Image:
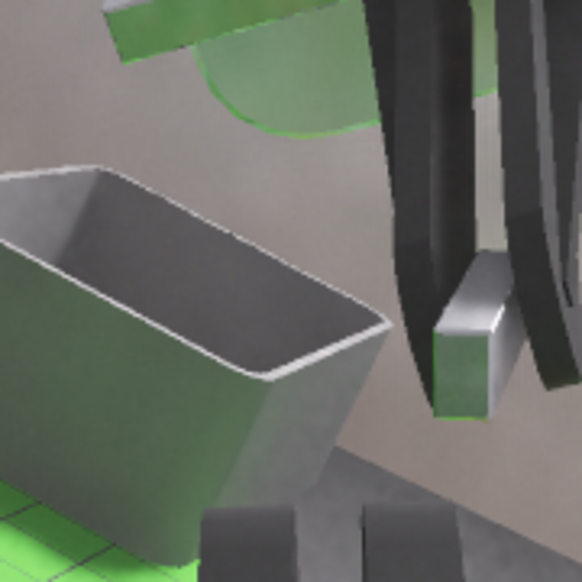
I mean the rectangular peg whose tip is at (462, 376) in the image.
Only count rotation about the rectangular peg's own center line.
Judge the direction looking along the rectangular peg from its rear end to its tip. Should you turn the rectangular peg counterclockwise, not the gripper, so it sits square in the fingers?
no
